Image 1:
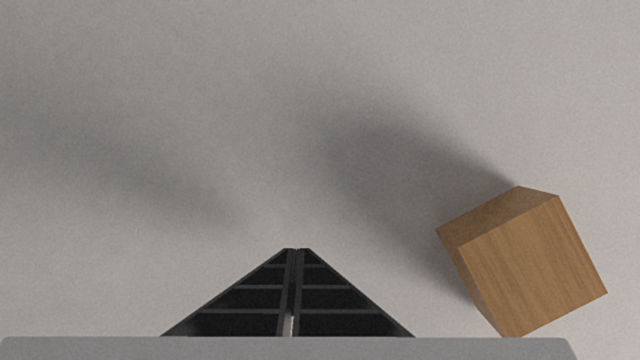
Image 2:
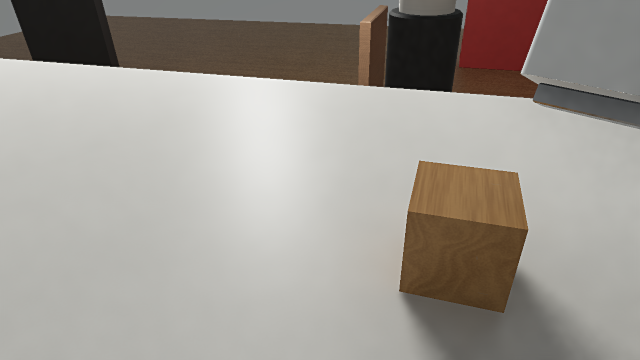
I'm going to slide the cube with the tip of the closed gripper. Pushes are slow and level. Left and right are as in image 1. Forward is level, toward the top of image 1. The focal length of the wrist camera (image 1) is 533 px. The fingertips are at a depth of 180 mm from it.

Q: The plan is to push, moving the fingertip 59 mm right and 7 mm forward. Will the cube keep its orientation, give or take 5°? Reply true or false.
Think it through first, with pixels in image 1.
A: The push goes from (297, 264) to (473, 243).
In image 1, it goes mostly right.
The center of mass is at (513, 258).
The push's line passes above the center of mass.
Pushing right, above the center of mass, turns it clockwise.
Answer: false
